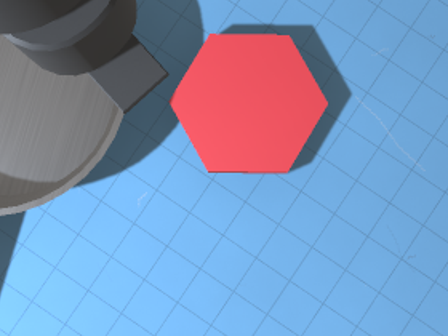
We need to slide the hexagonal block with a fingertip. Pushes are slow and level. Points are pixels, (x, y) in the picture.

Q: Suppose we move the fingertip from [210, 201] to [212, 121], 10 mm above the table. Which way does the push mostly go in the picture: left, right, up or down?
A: up

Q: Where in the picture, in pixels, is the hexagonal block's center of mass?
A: [248, 104]

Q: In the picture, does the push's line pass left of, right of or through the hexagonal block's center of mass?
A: Left of it

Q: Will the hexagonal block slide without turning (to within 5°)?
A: No
